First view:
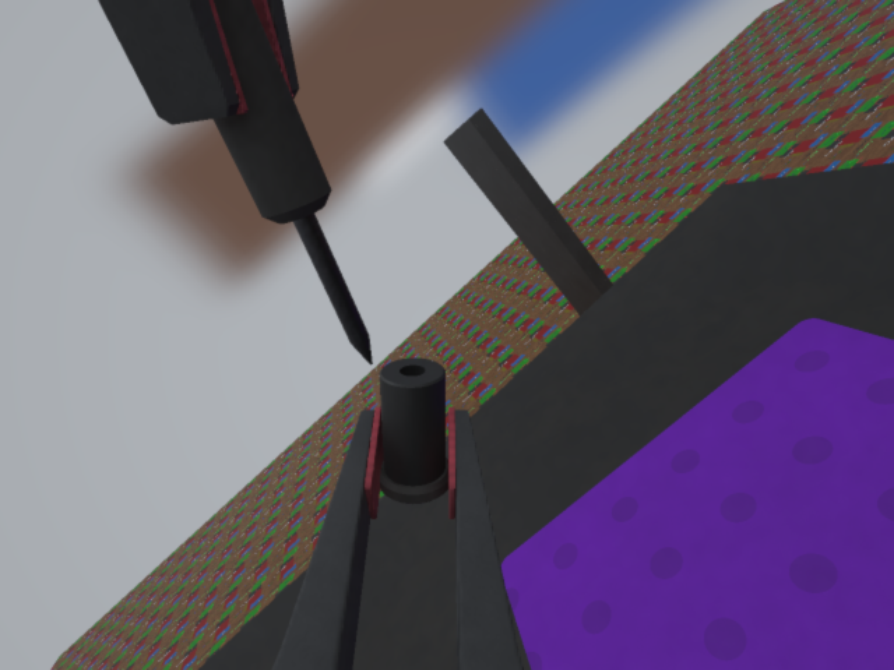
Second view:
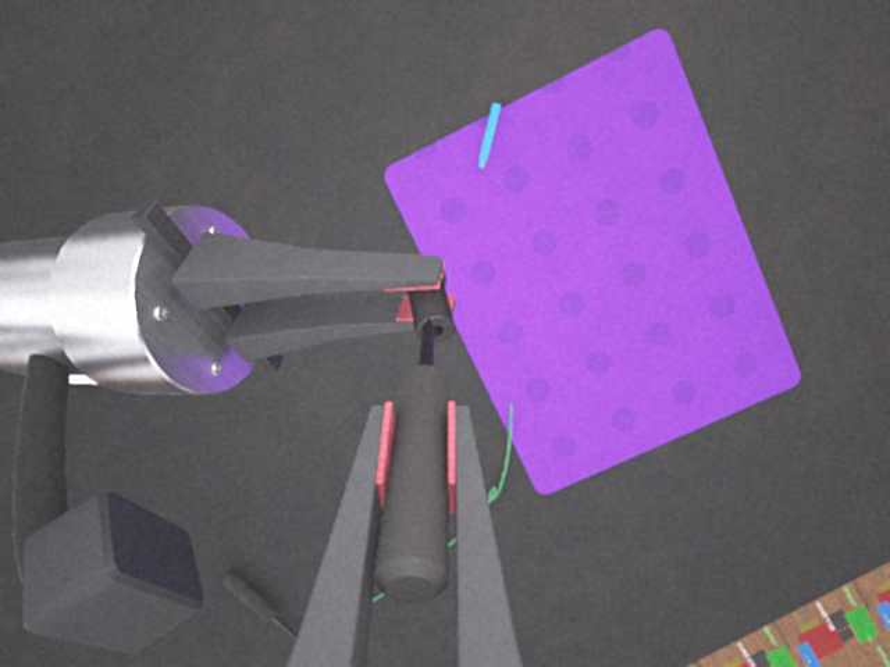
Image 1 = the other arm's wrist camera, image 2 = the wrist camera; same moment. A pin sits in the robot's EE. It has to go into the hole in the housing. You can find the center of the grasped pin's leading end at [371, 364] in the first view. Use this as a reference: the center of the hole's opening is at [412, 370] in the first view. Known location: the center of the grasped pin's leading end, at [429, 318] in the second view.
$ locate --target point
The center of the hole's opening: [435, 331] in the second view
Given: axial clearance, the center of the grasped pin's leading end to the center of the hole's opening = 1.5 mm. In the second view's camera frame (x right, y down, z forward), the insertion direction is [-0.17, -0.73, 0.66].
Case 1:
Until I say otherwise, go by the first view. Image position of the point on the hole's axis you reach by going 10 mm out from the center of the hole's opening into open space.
[411, 323]

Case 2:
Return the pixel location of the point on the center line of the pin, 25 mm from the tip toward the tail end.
[317, 247]

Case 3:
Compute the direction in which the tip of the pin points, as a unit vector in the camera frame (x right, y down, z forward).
[0.31, 0.84, 0.45]

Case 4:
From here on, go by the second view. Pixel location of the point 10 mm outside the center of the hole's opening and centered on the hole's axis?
[440, 354]

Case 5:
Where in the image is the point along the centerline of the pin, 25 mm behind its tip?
[426, 366]

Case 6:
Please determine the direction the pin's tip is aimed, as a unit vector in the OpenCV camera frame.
[0.01, -0.53, 0.85]

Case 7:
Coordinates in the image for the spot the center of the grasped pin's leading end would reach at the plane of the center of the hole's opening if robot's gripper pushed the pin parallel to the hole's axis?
[428, 315]

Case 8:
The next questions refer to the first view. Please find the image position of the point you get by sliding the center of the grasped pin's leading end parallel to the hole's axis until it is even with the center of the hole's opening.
[371, 371]

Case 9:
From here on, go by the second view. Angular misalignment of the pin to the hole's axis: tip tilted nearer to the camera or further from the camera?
further

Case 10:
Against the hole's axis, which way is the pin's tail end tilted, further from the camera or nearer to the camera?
nearer

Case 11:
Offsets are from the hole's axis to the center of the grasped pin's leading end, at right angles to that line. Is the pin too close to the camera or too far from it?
Too close

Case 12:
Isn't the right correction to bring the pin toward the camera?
No

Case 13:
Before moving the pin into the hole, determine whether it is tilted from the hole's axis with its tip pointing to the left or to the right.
right

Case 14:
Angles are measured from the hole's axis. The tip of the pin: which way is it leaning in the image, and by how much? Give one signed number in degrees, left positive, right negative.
-8°
